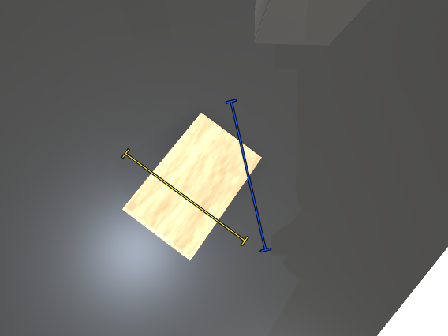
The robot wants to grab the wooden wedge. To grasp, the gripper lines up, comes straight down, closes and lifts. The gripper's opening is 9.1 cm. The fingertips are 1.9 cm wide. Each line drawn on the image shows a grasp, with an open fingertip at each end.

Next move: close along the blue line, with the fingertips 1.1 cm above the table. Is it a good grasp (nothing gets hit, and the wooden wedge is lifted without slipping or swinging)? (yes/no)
no
